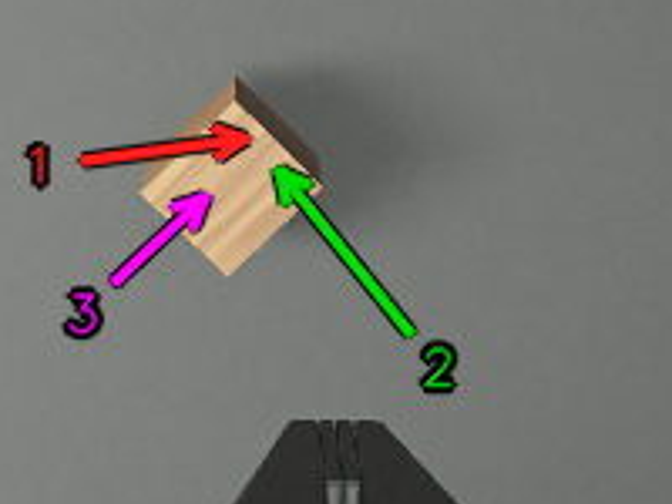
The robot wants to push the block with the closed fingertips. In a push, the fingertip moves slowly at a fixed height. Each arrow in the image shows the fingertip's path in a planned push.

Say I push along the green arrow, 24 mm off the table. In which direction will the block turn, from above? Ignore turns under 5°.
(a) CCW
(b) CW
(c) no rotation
a
